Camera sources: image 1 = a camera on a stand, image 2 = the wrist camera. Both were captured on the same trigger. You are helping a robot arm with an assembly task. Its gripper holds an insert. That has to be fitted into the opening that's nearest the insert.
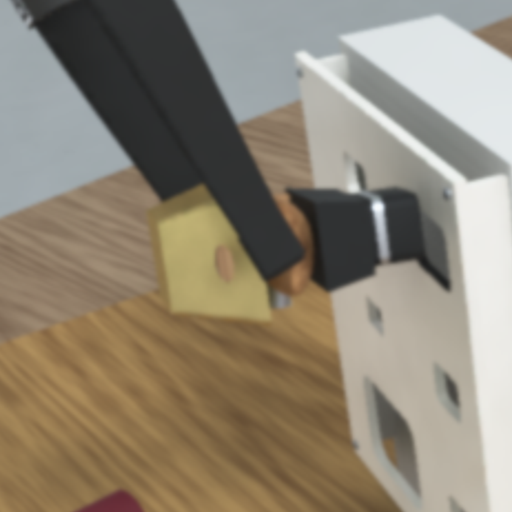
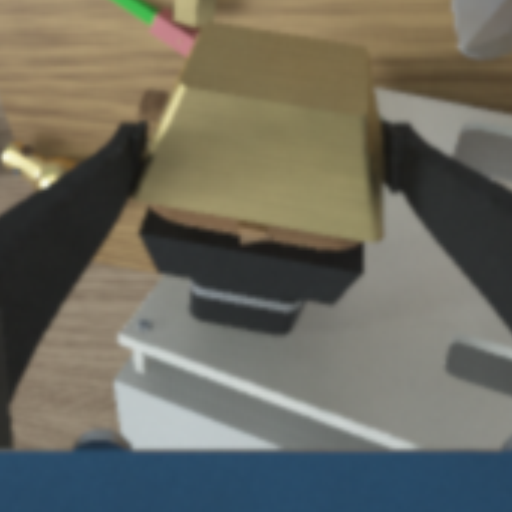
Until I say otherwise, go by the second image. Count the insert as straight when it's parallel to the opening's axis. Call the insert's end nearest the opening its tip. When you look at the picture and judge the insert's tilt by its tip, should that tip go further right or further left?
The tip should go further right.
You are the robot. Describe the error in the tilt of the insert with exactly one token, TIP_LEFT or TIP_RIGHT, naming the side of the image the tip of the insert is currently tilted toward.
TIP_LEFT
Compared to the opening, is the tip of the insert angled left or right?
Left.
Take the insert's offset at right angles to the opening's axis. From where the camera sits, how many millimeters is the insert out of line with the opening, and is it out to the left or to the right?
3.4 mm, to the left
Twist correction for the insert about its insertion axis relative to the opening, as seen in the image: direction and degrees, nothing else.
clockwise 16°
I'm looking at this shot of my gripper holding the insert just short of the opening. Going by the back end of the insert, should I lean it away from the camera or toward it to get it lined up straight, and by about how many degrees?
Away from the camera, 5°
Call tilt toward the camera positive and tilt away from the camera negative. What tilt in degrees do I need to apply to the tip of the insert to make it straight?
+5°
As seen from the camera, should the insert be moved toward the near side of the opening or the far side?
far
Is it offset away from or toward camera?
Toward
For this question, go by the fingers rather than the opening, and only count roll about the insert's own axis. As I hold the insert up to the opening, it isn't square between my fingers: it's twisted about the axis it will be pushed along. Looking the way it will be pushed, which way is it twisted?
Clockwise
